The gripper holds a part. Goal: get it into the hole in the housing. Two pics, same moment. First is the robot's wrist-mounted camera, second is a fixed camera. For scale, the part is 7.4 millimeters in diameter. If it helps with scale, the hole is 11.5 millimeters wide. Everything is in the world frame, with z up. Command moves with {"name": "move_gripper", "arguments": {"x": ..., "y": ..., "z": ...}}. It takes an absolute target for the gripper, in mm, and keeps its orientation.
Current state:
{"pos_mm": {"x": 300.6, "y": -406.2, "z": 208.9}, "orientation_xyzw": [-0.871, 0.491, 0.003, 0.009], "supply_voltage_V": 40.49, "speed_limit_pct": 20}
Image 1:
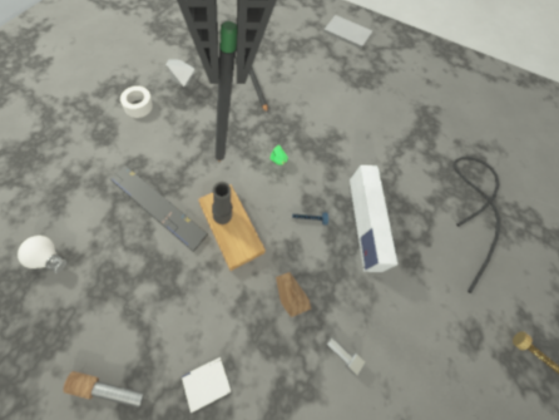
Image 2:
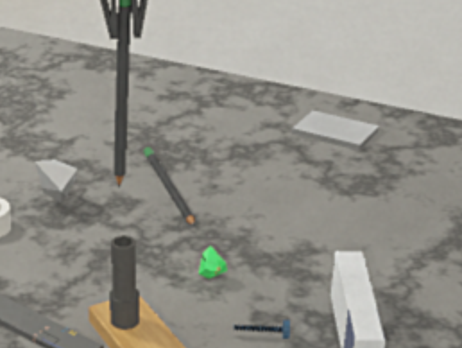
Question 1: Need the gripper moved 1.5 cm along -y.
{"name": "move_gripper", "arguments": {"x": 300.6, "y": -421.2, "z": 208.9}}
